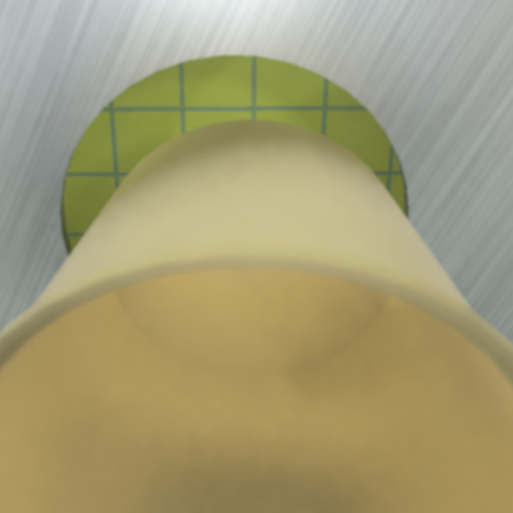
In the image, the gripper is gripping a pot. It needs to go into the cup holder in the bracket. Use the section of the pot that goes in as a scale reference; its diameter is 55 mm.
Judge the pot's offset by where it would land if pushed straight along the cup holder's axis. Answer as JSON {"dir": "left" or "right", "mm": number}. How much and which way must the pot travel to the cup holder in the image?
{"dir": "left", "mm": 2.9}
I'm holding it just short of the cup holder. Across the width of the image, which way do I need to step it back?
To the left.
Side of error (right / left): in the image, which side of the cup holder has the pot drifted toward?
Right
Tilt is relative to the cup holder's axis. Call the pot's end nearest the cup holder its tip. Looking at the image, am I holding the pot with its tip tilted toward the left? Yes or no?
No
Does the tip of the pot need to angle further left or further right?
Further left
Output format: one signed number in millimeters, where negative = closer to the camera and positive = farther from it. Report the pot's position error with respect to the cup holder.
2.7
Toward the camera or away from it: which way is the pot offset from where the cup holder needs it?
Away
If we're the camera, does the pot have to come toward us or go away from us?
toward us
